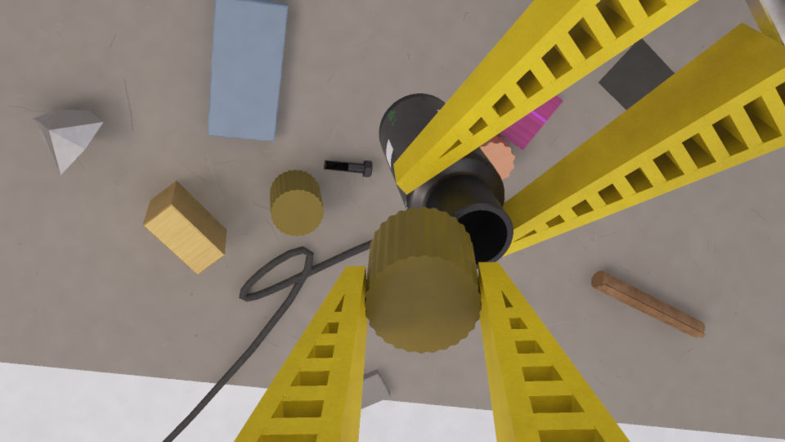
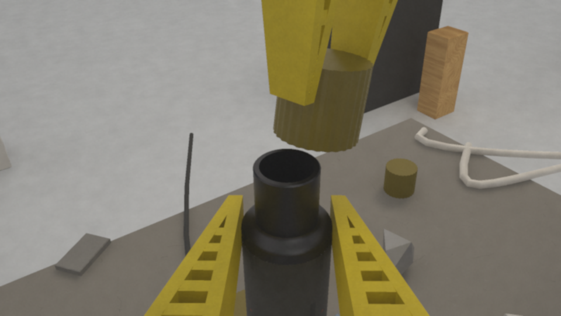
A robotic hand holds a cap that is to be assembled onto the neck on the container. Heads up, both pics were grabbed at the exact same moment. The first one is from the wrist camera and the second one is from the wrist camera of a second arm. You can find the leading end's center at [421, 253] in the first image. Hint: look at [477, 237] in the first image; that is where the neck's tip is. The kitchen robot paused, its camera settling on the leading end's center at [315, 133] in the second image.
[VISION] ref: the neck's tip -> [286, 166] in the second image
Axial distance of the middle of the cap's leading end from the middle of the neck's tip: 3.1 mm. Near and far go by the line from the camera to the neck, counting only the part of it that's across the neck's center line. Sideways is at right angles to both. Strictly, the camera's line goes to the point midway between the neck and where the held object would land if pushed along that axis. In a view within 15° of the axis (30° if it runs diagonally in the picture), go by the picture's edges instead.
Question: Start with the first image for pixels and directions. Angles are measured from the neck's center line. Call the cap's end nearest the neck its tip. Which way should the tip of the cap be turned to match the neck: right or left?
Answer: Left
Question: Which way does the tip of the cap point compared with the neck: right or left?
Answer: Right
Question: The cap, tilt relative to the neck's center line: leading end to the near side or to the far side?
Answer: far side
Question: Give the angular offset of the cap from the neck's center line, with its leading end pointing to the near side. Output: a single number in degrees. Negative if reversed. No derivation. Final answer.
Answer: -4.6
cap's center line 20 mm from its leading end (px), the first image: [422, 299]
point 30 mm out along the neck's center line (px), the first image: [515, 305]
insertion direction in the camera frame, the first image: [-0.16, -0.46, 0.88]
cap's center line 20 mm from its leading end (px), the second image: [326, 67]
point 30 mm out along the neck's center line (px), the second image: [286, 64]
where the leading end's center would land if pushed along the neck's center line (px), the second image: [315, 142]
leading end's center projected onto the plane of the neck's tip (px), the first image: [418, 247]
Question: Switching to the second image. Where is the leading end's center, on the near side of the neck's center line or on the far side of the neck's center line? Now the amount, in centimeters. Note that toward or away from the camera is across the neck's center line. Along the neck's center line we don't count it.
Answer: far side, 1.27 cm
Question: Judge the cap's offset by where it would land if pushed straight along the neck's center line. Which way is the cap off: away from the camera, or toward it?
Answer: away
